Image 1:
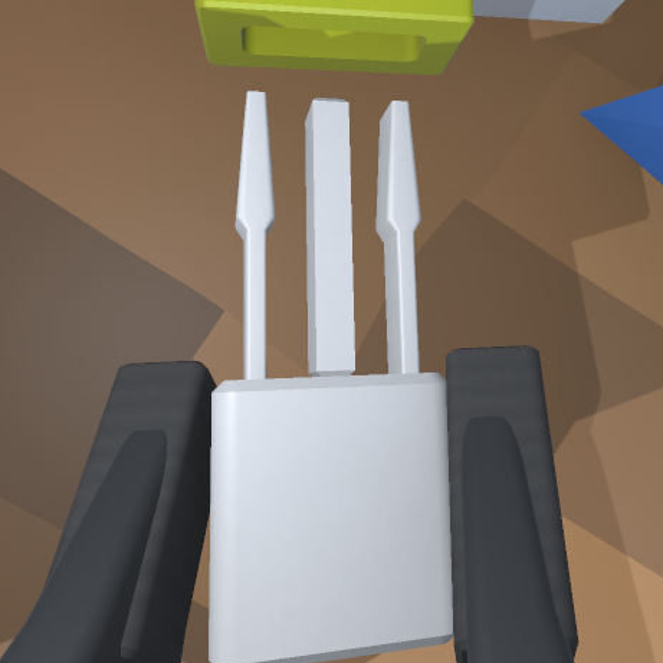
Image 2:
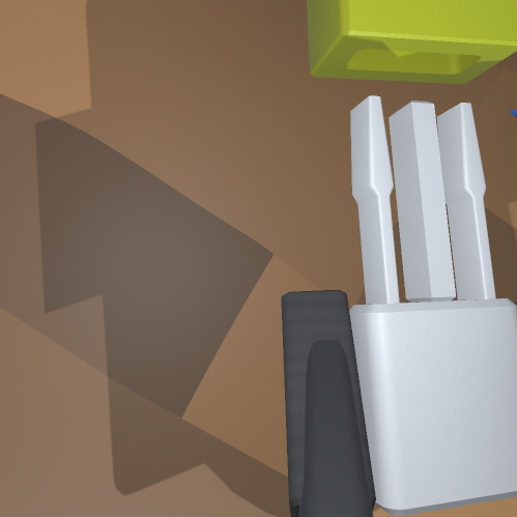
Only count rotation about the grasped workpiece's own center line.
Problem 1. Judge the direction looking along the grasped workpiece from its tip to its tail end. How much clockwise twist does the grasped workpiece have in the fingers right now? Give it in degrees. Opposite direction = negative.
-19
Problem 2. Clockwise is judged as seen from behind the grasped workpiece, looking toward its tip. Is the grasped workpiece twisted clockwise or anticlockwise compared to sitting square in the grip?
Clockwise
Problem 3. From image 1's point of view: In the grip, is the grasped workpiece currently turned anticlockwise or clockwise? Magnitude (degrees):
19° clockwise
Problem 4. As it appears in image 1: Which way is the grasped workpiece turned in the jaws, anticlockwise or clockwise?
Clockwise
